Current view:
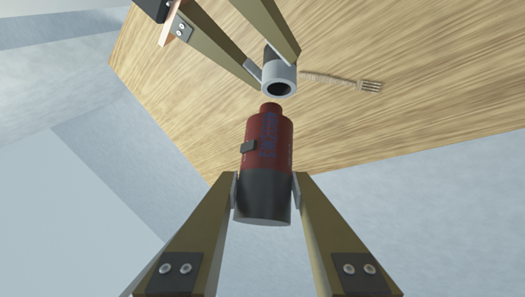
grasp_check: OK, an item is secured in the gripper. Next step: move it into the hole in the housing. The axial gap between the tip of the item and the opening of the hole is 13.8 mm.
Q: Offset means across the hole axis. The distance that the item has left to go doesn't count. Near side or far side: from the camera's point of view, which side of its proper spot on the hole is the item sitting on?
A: Far side
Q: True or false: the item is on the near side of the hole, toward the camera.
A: False
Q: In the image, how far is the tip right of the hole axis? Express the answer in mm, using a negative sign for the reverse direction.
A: -6.3
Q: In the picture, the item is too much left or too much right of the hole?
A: Too much left
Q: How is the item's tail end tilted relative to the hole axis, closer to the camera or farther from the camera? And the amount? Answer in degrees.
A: Closer, 7.3°
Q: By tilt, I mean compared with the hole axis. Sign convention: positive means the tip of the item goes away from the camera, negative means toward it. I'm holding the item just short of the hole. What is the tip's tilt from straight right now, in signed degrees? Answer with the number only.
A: 7.3
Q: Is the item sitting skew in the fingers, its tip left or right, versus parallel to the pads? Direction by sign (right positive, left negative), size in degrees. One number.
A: 4.8
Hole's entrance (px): x=279, y=89
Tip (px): x=271, y=108
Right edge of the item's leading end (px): x=282, y=109
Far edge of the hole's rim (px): x=278, y=96
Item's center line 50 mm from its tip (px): x=266, y=160
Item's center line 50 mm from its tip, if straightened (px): x=268, y=163
